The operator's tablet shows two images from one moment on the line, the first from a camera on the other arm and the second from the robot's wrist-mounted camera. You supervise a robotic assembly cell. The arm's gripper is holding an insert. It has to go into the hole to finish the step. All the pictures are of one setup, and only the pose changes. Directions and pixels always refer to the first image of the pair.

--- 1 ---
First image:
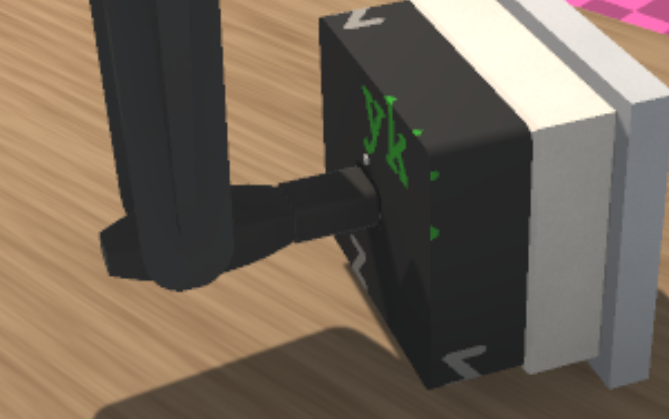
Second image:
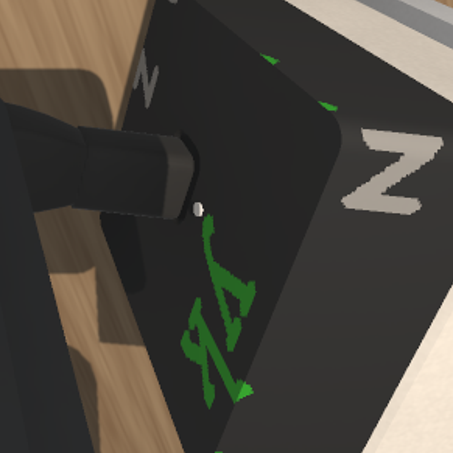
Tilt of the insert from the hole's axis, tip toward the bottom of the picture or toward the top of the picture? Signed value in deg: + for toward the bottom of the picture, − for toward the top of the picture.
0
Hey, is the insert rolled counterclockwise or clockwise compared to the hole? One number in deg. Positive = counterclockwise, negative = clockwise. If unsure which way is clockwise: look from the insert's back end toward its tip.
0
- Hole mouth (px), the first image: (368, 193)
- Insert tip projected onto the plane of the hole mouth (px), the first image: (368, 194)

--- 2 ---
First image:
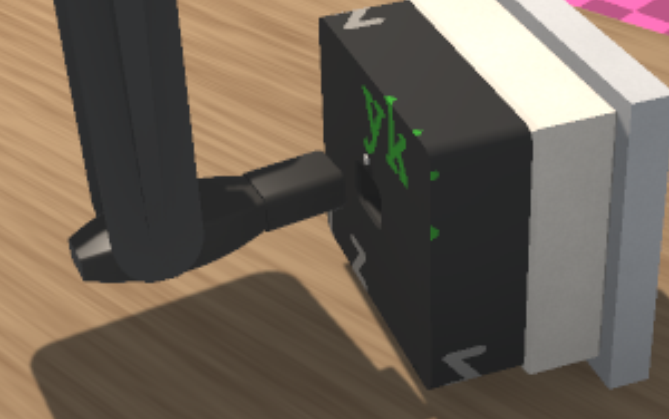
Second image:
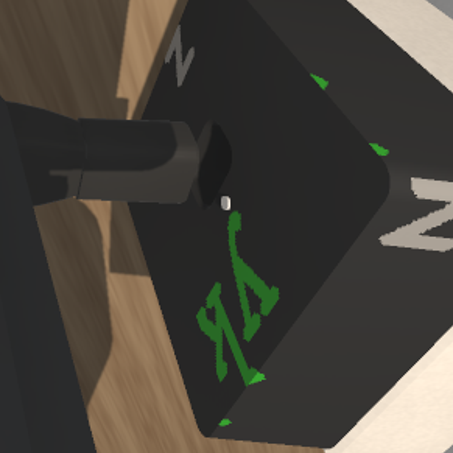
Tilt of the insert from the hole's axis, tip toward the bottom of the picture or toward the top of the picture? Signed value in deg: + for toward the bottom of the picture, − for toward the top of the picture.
-5
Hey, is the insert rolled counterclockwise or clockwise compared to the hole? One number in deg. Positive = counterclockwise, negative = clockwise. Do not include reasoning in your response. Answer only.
-1
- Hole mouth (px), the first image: (368, 193)
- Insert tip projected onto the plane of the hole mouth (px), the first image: (362, 170)

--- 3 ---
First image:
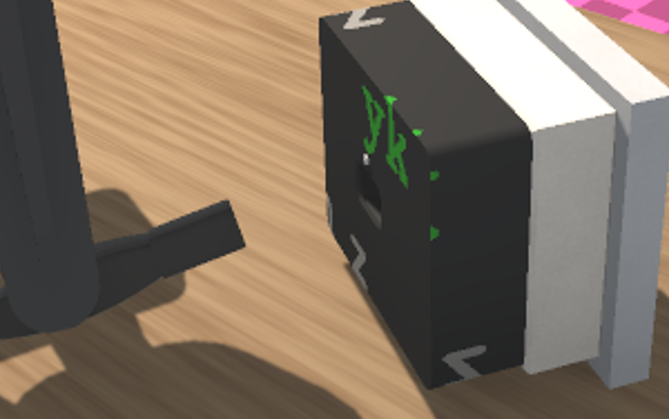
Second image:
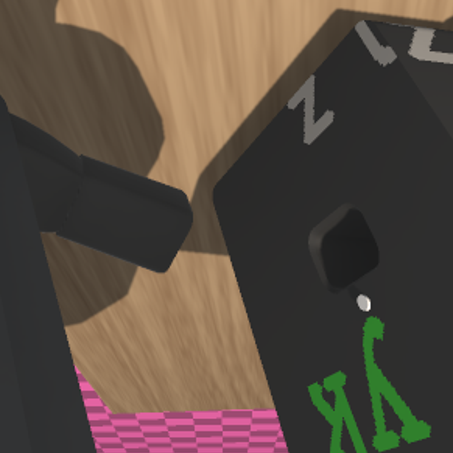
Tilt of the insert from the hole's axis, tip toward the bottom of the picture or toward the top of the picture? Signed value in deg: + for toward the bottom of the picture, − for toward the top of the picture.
-8
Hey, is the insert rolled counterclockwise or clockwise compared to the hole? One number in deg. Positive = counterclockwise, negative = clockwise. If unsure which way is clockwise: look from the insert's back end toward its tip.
24
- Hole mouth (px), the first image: (368, 193)
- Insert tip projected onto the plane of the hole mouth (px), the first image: (368, 192)

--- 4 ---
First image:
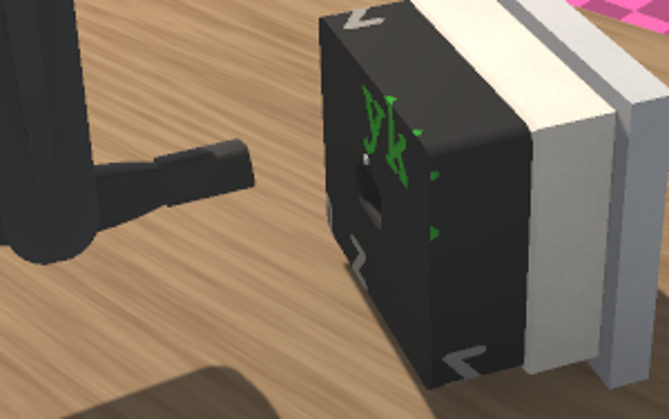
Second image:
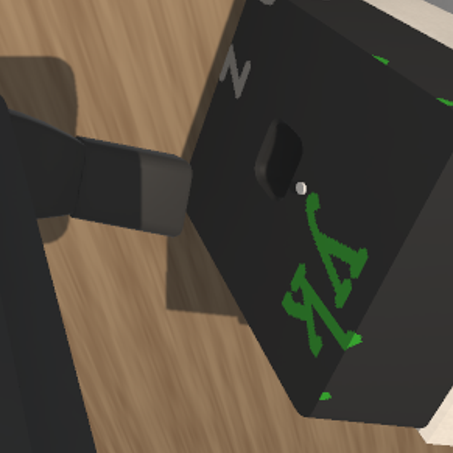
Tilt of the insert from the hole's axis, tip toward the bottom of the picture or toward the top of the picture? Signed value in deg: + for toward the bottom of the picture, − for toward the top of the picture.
-1
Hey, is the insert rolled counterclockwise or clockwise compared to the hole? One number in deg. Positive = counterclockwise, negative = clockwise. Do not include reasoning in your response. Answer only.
23
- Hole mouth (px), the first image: (368, 193)
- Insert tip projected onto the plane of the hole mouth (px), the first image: (366, 135)

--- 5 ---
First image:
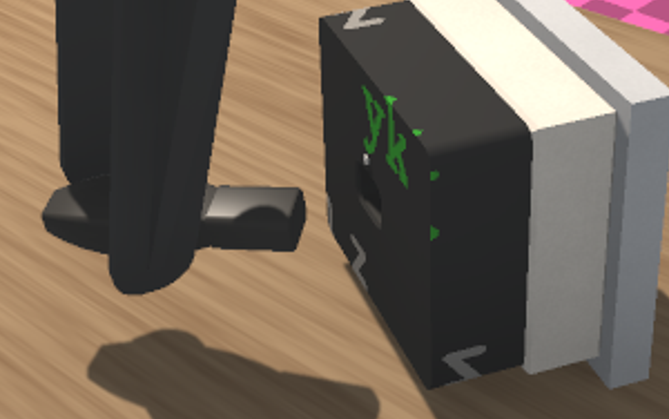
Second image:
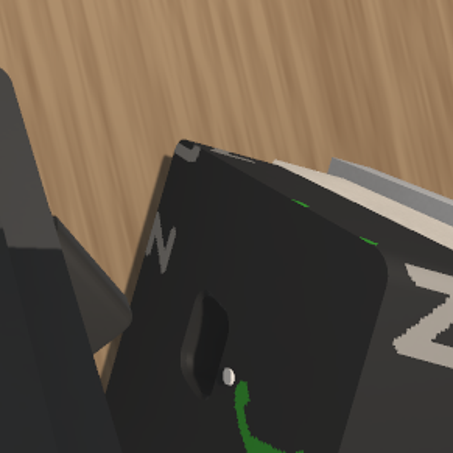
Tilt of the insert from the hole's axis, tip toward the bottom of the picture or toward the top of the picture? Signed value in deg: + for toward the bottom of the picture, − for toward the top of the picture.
14
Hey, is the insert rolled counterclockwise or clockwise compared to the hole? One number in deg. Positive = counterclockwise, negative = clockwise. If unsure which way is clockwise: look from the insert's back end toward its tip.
-5
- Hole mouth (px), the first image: (368, 193)
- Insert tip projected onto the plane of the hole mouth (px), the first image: (373, 202)

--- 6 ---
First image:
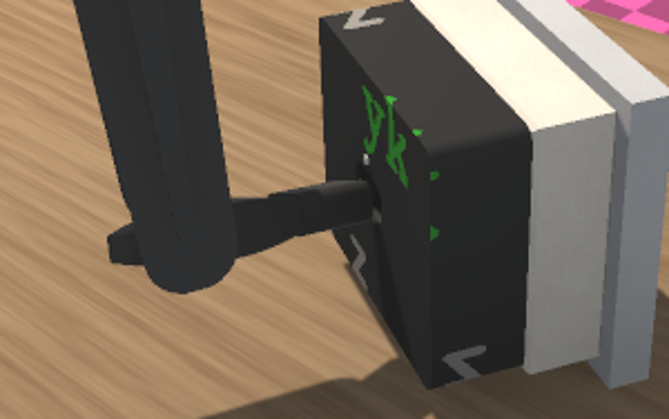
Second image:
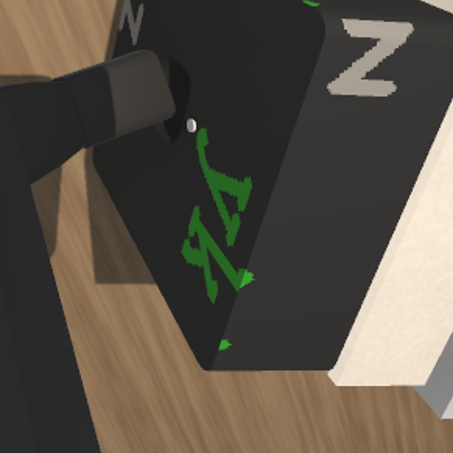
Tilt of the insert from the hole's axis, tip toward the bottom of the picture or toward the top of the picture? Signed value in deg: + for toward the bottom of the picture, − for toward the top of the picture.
1
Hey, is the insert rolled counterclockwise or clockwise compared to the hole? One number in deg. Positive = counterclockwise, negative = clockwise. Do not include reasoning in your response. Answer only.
29
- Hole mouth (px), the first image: (368, 193)
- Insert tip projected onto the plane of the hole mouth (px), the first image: (364, 197)
